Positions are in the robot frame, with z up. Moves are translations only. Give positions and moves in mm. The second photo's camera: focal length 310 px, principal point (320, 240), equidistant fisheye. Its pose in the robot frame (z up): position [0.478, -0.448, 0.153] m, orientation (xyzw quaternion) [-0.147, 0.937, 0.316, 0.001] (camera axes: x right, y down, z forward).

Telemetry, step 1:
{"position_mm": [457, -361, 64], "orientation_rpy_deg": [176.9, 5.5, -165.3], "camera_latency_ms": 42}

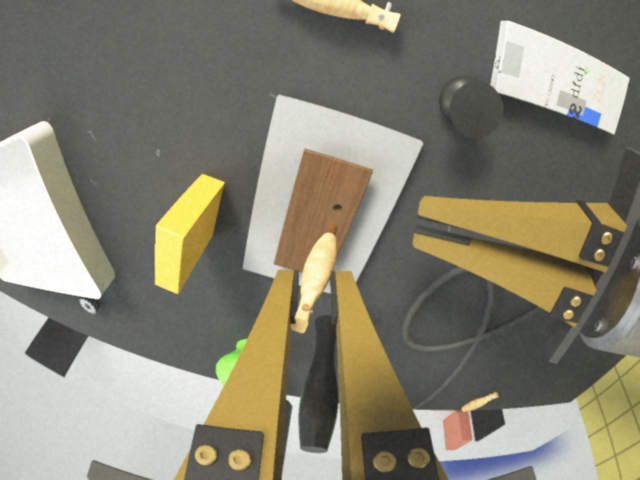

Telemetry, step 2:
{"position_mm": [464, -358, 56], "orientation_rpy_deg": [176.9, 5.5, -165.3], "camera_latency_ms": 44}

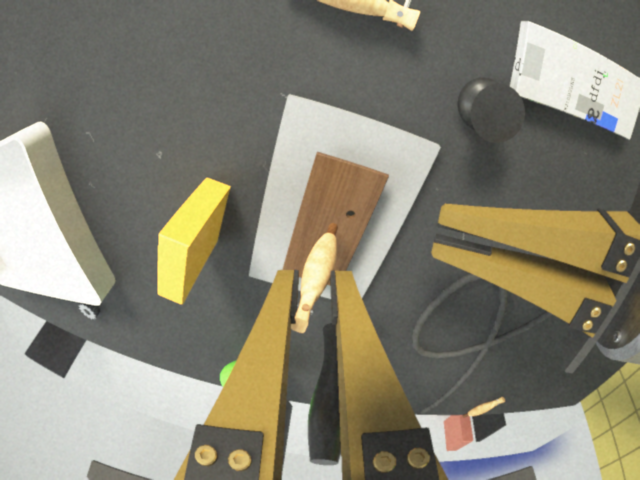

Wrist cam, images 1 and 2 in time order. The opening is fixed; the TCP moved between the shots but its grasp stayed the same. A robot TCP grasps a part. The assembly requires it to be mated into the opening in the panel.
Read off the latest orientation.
[176.9, 5.5, -165.3]
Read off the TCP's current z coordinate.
56 mm
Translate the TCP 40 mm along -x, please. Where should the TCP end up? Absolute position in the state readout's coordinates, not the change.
[424, -358, 56]
